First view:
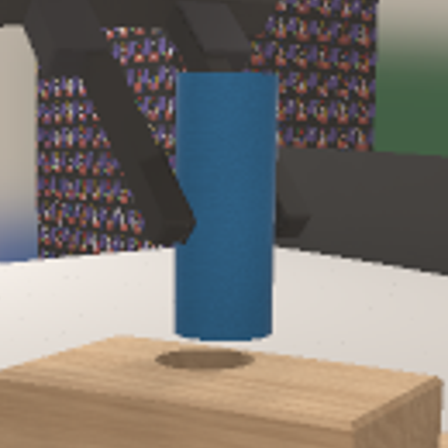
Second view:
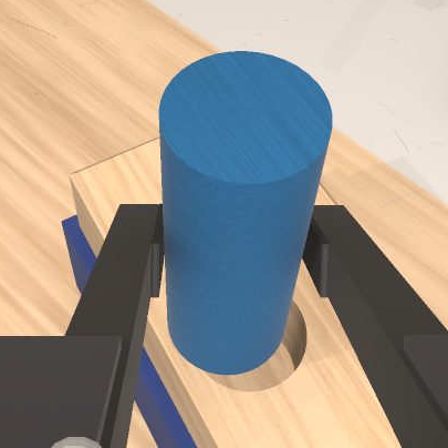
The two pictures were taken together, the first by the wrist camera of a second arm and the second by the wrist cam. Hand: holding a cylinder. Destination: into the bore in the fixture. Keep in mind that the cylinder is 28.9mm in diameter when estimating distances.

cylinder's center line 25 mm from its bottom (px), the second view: (231, 265)
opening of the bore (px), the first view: (204, 359)
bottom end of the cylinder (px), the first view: (222, 331)
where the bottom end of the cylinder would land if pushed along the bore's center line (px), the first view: (222, 357)
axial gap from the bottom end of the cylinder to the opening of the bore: 0.78 cm
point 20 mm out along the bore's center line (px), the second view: (253, 296)
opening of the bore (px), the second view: (248, 332)
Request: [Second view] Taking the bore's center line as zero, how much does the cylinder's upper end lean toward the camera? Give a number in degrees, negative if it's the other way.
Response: -1
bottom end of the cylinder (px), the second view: (226, 316)
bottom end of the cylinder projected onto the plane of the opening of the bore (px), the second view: (225, 330)
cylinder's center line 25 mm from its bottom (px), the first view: (224, 248)
